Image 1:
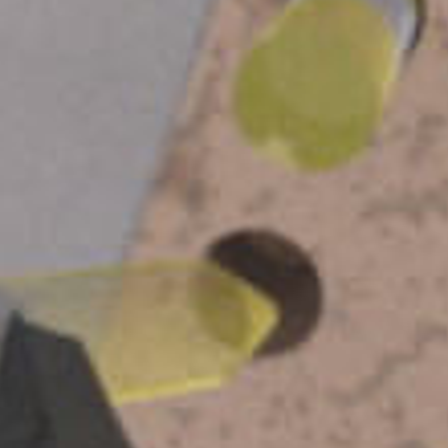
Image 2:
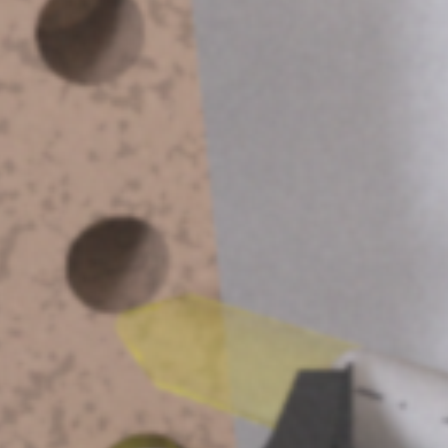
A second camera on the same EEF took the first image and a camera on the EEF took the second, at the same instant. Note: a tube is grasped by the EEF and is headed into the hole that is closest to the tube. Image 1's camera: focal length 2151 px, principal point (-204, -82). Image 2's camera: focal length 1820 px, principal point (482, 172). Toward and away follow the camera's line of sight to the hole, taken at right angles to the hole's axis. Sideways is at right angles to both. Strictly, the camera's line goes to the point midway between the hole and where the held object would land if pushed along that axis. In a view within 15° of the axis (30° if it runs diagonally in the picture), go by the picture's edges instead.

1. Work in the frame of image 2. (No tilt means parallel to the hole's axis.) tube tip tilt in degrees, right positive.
-28

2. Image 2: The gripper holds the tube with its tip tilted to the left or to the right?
The tip is tilted to the left.

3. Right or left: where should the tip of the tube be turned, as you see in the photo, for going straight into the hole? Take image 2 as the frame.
right

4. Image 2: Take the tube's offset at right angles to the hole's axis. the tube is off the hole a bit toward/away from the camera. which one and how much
away, 1.9 mm

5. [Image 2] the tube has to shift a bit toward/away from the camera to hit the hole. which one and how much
toward, 1.9 mm

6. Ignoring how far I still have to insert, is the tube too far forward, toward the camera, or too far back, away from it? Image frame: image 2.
It's too far back.

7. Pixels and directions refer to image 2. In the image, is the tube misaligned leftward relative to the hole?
Yes

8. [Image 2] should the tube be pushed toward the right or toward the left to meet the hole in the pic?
toward the right

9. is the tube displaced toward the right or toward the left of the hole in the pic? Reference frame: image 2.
toward the left
